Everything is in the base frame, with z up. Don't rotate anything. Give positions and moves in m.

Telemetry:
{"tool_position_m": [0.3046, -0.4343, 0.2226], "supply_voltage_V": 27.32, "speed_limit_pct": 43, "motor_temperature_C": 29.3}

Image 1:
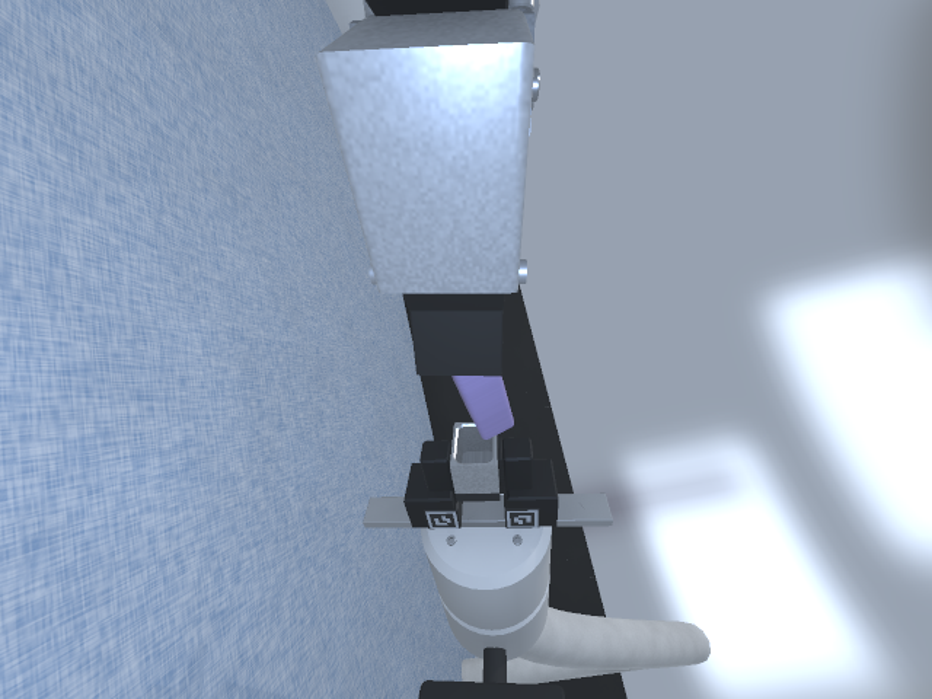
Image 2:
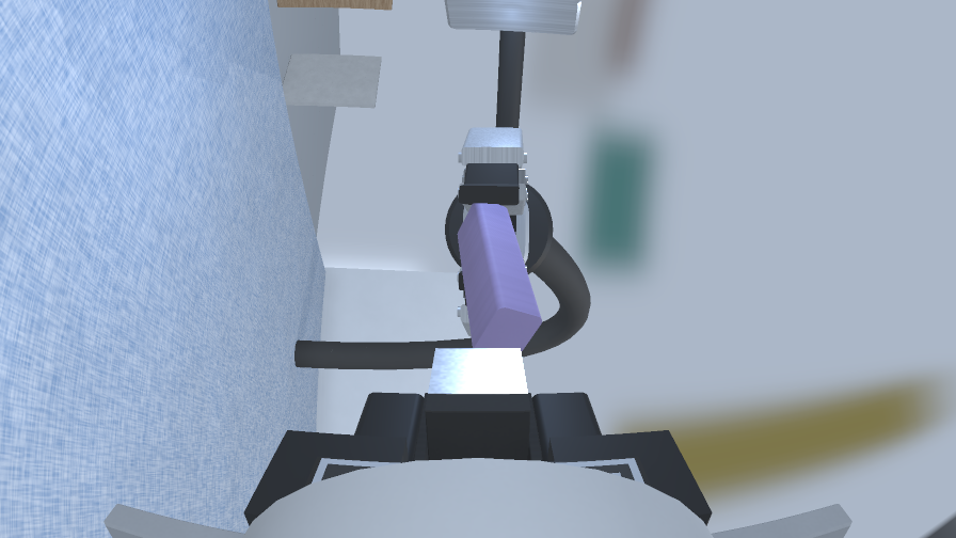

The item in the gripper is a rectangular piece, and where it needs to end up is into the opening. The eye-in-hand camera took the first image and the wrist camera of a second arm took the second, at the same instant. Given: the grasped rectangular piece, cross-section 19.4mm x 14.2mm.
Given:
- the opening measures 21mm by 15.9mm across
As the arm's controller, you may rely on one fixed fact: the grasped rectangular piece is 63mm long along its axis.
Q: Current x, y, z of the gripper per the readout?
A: [0.3046, -0.4343, 0.2226]

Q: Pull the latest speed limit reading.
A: 43%
